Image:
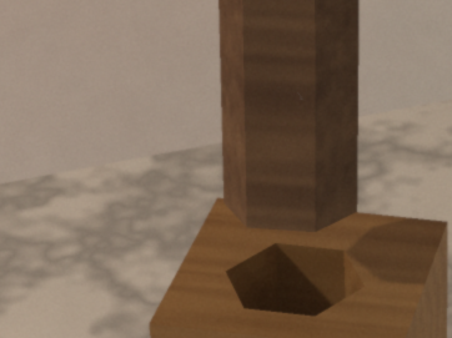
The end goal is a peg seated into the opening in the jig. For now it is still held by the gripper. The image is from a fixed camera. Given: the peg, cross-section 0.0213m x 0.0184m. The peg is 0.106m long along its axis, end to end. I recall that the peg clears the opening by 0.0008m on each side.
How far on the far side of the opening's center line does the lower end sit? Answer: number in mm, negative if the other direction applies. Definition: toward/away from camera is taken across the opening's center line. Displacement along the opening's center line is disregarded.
0.6
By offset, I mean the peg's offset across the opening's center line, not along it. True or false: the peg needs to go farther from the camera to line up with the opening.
False
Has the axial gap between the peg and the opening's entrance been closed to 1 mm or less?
No
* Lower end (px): (290, 207)
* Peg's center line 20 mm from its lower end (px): (289, 85)
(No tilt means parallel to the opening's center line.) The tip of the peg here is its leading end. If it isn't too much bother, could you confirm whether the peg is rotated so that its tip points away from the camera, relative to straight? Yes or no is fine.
No
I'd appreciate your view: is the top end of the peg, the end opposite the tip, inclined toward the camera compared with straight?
No
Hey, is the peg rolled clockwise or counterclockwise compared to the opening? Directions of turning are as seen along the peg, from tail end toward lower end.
Counterclockwise
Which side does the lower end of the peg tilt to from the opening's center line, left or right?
Left
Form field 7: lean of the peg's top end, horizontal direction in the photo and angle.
Right, 2°
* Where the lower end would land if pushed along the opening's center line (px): (293, 276)
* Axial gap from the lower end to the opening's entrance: 13.0 mm
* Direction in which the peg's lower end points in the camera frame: [-0.04, 0.86, 0.50]
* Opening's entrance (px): (294, 278)
